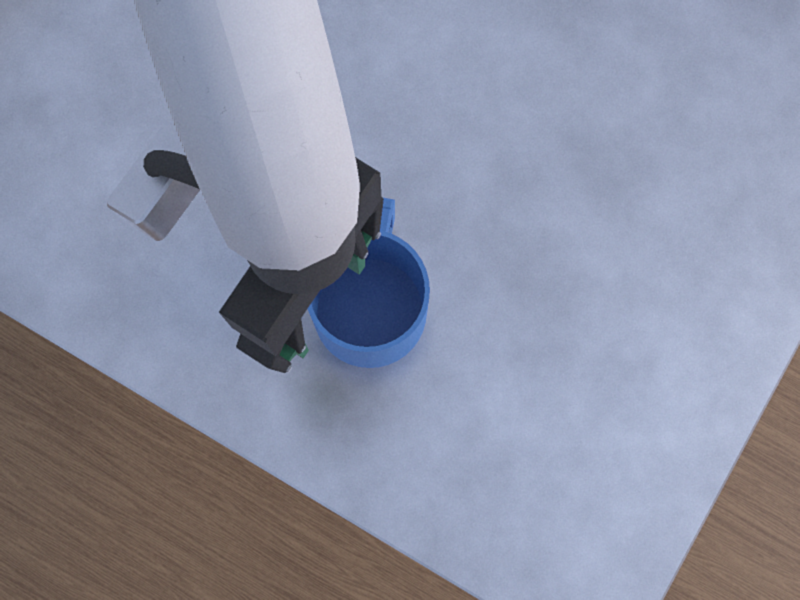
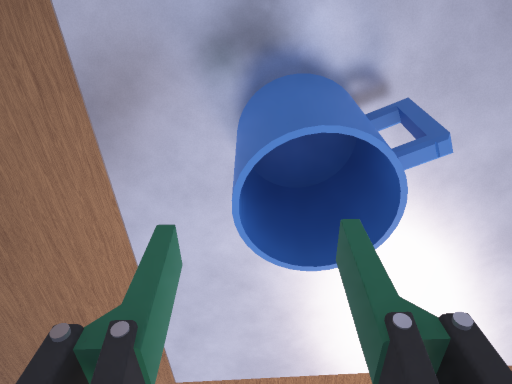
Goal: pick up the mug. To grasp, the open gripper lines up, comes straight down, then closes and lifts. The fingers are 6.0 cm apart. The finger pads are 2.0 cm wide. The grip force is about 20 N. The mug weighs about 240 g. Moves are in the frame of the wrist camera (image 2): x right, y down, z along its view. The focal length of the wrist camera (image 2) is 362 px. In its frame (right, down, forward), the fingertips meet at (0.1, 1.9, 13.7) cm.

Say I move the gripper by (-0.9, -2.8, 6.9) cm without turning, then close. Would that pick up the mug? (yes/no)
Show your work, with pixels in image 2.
Open fingertips: (188, 179) and (294, 176)
Their height above the table: 5.9 cm
Way in: clear.
The fingers overlap it by 3.0 cm from their tips.
Width at the pads: 0.4 cm
Once gripped, the pads press on it about 5° from head-on.
Weight: about 240 g
Center of mass: (314, 156), 4.7 cm horizontally from the middle of where it's gripped
The pads can hold that.
Answer: yes

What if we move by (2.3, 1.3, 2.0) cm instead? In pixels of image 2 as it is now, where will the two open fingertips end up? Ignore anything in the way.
(243, 268) and (381, 264)

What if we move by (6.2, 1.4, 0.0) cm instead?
(342, 282) and (501, 277)

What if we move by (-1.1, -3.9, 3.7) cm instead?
(171, 153) and (296, 149)

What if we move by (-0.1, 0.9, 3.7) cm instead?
(193, 252) and (317, 248)

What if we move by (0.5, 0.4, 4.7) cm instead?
(208, 239) and (326, 236)

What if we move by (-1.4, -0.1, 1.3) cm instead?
(152, 237) and (297, 233)

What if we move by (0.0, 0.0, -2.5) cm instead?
(161, 257) and (354, 251)

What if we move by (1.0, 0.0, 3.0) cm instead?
(213, 236) and (343, 232)
